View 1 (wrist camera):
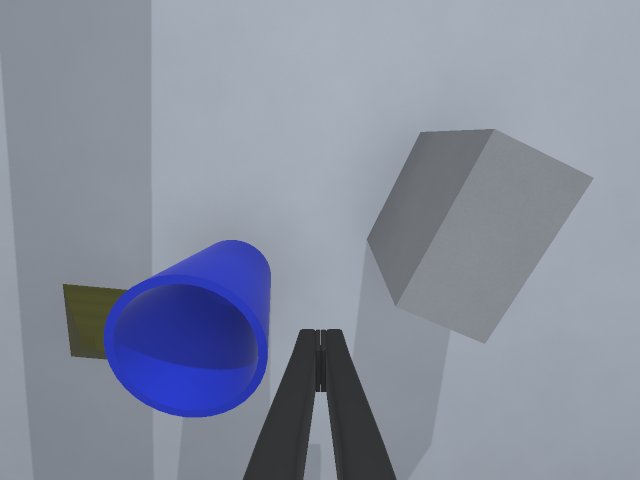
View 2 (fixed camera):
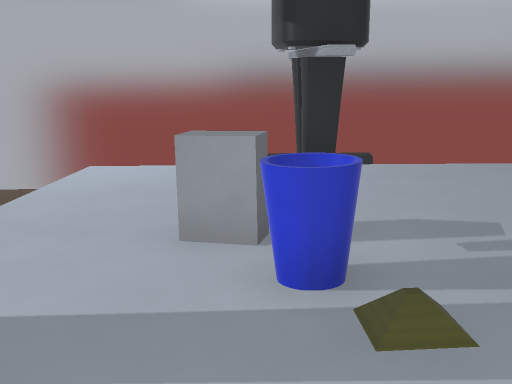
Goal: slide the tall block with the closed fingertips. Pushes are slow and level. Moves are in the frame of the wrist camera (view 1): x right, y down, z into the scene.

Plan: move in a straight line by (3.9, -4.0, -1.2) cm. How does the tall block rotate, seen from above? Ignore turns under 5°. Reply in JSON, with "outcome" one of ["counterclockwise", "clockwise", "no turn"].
{"outcome": "no turn"}

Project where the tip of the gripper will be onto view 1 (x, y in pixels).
(416, 260)

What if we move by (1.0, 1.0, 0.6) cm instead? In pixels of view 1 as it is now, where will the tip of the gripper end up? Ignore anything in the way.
(342, 367)

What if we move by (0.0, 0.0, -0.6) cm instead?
(321, 353)
